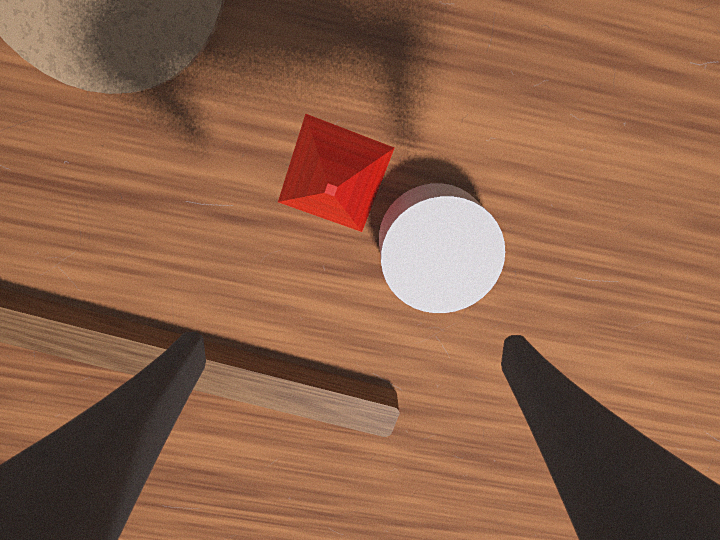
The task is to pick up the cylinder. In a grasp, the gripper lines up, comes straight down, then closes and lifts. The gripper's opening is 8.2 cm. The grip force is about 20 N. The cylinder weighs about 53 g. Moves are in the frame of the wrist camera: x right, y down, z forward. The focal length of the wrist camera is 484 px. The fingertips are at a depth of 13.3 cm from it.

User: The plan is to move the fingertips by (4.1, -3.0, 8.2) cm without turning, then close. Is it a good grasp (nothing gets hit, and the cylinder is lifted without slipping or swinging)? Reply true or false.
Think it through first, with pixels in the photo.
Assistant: Open fingertips: (355, 251) and (539, 252)
Their height above the table: 1.6 cm
Way in: clear.
The fingers overlap it by 1.1 cm from their tips.
Width at the pads: 5.2 cm
Once gripped, the pads press on it head-on.
Weight: about 53 g
Center of mass: (438, 247), 0.1 cm horizontally from the middle of where it's gripped
The pads can hold that.
Answer: true
